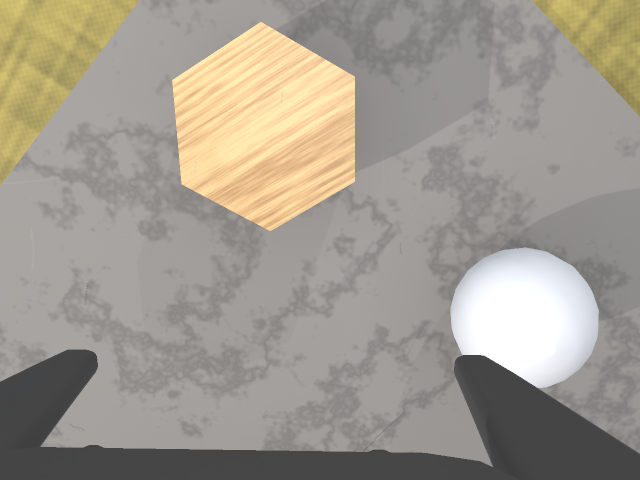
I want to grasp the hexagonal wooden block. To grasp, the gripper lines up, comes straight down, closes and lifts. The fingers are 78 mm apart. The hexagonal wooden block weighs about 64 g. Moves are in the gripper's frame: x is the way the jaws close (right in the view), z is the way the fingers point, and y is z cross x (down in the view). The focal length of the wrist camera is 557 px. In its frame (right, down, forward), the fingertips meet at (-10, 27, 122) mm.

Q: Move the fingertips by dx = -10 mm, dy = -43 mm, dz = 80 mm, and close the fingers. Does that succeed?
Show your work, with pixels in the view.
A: Open fingertips: (149, 126) and (382, 129)
Their height above the table: 29 mm
Way in: clear.
The fingers overlap it by 9 mm from their tips.
Width at the pads: 56 mm
Once gripped, the pads press on it head-on.
Weight: about 64 g
Center of mass: (271, 126), 1 mm horizontally from the middle of where it's gripped
The pads can hold that.
Answer: Yes
